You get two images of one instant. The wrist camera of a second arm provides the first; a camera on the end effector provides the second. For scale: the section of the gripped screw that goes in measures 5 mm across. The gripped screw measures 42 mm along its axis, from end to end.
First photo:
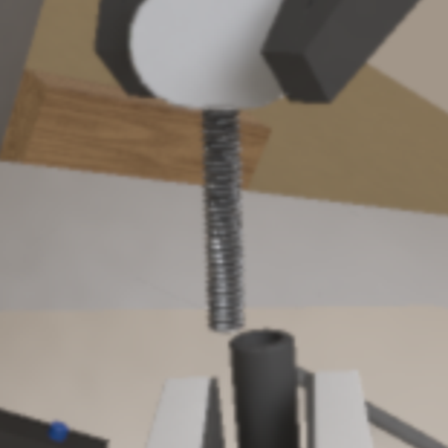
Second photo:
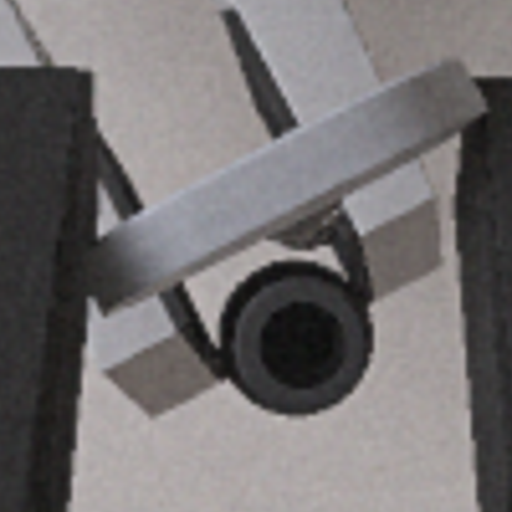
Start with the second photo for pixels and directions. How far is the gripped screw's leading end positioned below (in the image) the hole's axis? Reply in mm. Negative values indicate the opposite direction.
-8
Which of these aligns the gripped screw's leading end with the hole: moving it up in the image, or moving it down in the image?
Down
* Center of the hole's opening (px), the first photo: (261, 338)
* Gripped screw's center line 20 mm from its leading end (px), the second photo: (292, 200)
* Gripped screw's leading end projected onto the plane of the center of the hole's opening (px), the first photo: (228, 358)
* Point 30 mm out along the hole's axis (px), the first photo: (246, 113)
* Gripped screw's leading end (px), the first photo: (226, 327)
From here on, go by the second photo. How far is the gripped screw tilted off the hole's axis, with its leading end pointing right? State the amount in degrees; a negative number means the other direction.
3
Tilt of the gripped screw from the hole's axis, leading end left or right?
Right
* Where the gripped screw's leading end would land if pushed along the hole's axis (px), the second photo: (301, 215)
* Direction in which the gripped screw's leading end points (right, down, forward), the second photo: [0.05, 0.06, 1.00]
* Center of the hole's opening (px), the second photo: (302, 345)
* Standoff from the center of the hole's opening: 4 mm
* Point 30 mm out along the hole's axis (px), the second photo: (317, 361)
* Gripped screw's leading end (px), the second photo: (303, 213)
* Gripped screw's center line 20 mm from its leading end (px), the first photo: (222, 172)
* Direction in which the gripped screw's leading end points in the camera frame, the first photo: [-0.02, 0.93, 0.36]
